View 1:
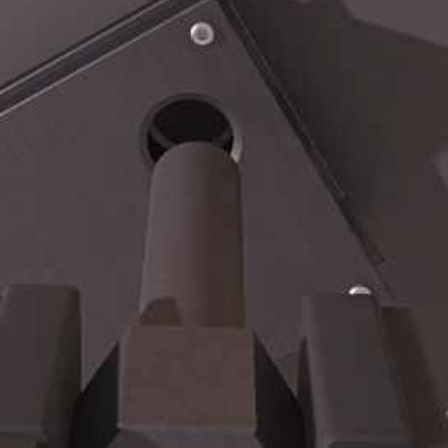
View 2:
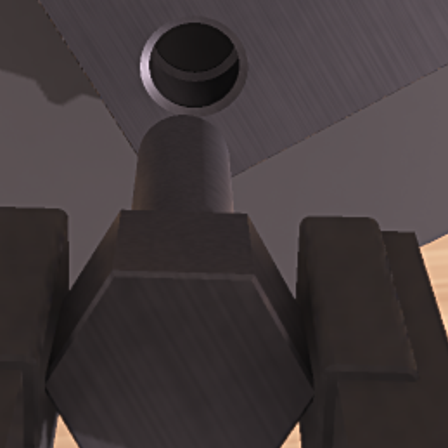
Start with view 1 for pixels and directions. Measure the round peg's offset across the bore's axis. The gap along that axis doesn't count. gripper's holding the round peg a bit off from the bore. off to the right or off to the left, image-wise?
to the right
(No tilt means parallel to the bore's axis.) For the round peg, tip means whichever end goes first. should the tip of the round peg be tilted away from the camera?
yes
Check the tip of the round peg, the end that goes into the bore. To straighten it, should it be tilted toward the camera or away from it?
Away from it
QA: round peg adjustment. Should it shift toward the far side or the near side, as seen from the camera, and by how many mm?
Far side, 5 mm
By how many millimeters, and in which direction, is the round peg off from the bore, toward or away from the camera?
5 mm toward the camera
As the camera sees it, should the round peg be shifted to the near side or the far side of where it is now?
the far side
